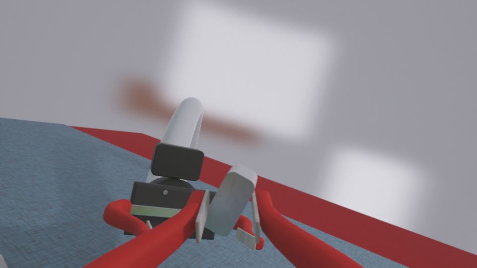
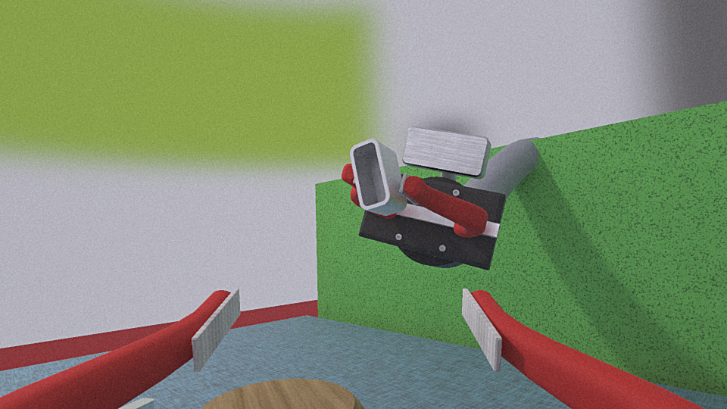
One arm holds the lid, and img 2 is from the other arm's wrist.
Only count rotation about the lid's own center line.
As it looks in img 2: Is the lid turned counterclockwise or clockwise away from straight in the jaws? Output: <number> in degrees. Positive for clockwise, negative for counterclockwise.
-28

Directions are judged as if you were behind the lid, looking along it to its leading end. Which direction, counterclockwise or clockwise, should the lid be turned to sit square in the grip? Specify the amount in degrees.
28° counterclockwise

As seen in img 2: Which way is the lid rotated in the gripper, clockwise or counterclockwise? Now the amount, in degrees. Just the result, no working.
28° counterclockwise

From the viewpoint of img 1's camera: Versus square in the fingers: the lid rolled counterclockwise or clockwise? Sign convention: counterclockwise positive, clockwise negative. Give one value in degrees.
-28
